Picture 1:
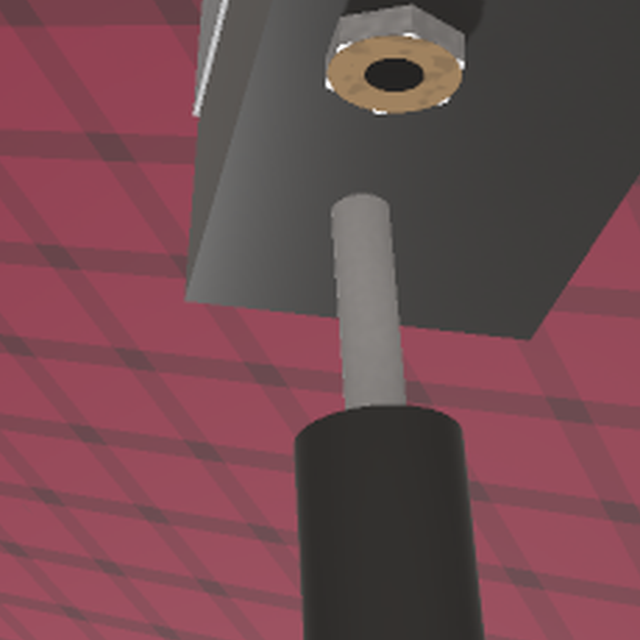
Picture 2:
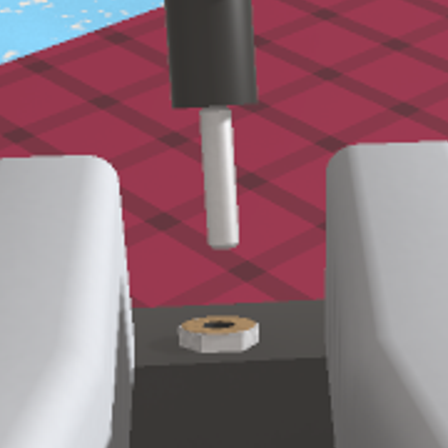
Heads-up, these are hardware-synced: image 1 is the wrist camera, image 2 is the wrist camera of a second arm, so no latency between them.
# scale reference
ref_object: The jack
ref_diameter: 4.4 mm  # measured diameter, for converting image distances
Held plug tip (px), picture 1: (359, 202)
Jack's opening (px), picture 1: (394, 74)
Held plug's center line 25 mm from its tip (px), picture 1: (386, 544)
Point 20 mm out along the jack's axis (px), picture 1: (391, 322)
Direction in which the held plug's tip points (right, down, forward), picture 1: [-0.07, -0.84, 0.54]
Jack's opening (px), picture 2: (218, 325)
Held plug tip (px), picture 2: (224, 247)
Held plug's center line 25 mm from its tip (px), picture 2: (211, 49)
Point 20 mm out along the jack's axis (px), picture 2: (214, 172)
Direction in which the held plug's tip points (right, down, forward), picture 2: [0.07, 0.99, 0.13]
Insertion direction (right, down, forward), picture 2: [0.03, 0.98, 0.21]
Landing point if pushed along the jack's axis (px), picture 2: (226, 328)
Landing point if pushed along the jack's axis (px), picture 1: (362, 76)

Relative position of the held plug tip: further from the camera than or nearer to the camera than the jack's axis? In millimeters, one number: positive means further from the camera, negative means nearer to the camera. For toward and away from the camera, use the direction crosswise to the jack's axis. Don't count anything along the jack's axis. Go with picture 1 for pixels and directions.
0.3

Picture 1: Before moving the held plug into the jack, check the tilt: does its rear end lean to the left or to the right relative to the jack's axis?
Right

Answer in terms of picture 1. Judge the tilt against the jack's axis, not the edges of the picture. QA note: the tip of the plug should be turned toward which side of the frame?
Right

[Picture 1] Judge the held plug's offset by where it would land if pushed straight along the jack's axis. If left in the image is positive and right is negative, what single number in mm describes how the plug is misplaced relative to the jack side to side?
+2.3 mm

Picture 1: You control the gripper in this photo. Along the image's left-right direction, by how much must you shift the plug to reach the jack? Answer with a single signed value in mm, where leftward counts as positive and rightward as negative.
-2.3 mm

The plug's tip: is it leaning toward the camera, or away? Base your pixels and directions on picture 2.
toward

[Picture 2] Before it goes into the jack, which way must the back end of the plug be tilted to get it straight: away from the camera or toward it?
The back end must be tilted 5° toward the camera.
